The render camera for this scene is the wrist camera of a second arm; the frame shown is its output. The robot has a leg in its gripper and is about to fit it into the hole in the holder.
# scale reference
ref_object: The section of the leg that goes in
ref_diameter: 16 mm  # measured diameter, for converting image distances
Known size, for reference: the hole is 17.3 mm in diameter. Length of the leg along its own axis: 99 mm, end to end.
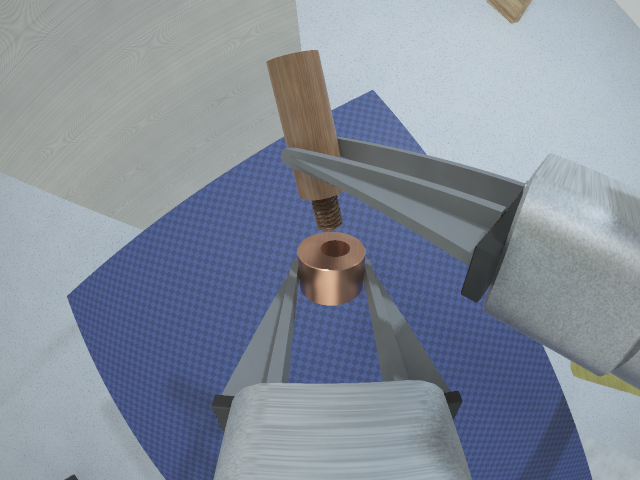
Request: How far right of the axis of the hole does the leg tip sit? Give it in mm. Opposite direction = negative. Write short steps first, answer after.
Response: Tip at [330, 225], hole at [335, 248]
Gap along the axis ≈ 8.8 mm
Pushed straight in, it lands at [330, 237]
Its miss has a component of 5.3 px left
Scale that way ≈ 1.67 px/mm
Offset = 5.3 / 1.67 = 3.2 mm
Final answer: -3.2
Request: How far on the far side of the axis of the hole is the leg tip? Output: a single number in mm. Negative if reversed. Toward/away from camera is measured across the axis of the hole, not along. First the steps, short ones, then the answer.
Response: Tip at [330, 225], hole at [335, 248]
Gap along the axis ≈ 8.8 mm
Pushed straight in, it lands at [330, 237]
Its miss has a component of 10.8 px farther from the camera
Scale that way ≈ 0.91 px/mm
Offset = 10.8 / 0.91 = 11.9 mm
Final answer: 11.9
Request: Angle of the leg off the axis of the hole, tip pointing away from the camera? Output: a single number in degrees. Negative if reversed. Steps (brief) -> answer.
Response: If it were straight, the leg would be seen about 60° from end-on
It's seen about 64° from end-on
Its tail end leans 64 - 60 = 4° farther from the camera, so its tip points closer to the camera
Final answer: -4
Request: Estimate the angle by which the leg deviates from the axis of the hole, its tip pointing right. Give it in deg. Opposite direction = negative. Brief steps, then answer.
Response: Tip at [330, 225]
50 mm back along its center line: [312, 144]
If it were straight, that would be at [329, 143]
The difference has a component of 17.6 px left
At about 1.87 px/mm, that's 17.6 / 1.87 = 9.4 mm
Its tail end leans asin(9.4 / 50) = 11° that way, so its tip points right
Final answer: 11
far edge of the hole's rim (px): [335, 240]
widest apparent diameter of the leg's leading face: 24 px
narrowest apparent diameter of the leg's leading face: 10 px
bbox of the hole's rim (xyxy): [320, 240, 350, 256]
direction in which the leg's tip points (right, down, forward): [0.20, 0.84, 0.50]
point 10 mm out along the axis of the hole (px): [335, 233]
